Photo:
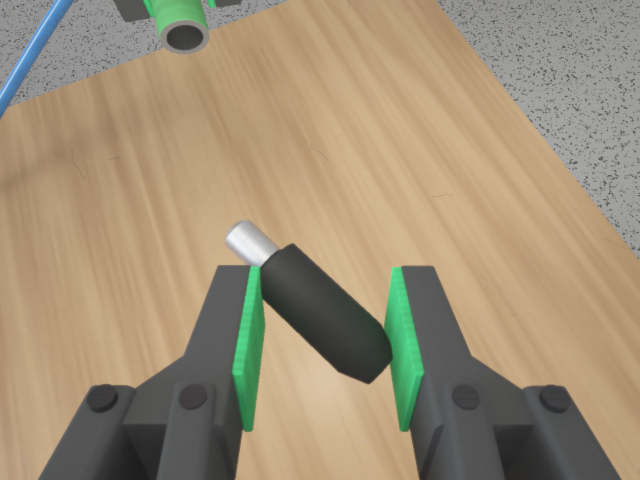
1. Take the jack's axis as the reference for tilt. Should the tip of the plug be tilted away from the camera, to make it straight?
No
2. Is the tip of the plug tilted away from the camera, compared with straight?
Yes
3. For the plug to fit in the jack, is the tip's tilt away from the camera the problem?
Yes
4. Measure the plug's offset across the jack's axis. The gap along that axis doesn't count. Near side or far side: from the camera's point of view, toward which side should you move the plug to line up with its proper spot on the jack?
Near side
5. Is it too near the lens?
No
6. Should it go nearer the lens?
Yes
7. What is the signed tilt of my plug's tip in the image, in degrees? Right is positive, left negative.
-31°
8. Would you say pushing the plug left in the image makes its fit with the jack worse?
No
